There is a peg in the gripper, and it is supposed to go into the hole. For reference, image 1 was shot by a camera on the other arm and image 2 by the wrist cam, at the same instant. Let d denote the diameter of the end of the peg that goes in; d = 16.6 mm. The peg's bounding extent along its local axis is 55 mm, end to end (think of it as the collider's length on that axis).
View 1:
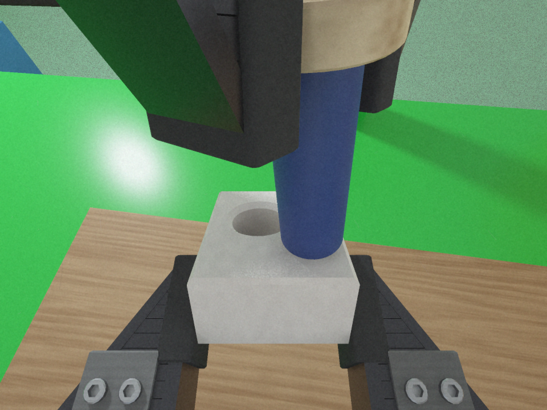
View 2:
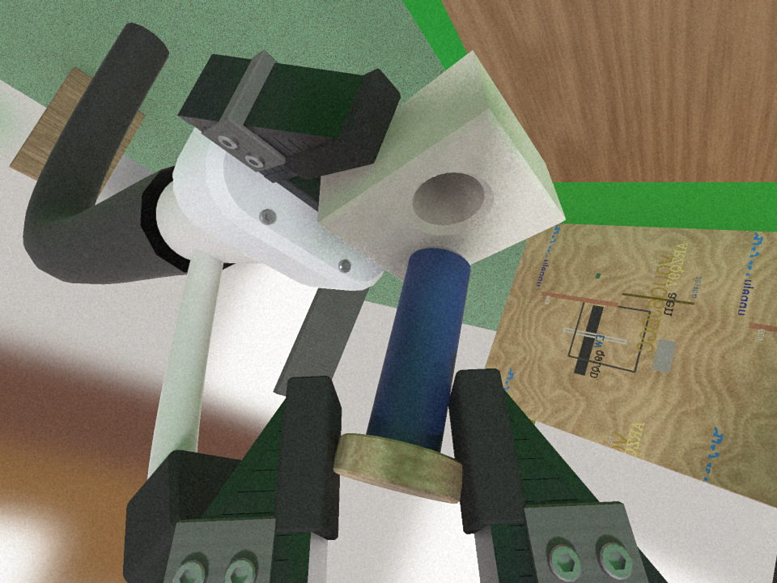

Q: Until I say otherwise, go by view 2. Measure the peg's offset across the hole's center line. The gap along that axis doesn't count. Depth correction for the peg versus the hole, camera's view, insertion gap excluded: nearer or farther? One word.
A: nearer
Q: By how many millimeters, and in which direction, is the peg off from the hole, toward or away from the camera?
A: 18.9 mm away from the camera
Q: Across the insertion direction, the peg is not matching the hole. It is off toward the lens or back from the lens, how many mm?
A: Back from the lens, 18.9 mm.
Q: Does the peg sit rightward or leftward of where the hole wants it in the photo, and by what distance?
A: Leftward, 4.4 mm
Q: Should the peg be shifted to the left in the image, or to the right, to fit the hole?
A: It should be shifted to the right.
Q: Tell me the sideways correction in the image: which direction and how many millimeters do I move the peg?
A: Right, 4.4 mm
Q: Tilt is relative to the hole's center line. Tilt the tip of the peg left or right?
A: Left
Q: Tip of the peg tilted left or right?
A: Right
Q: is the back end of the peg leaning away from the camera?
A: yes
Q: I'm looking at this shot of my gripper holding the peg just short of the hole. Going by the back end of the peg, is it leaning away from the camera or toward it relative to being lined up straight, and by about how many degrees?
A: Away from the camera, 3°
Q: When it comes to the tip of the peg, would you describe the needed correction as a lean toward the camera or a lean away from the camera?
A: Away
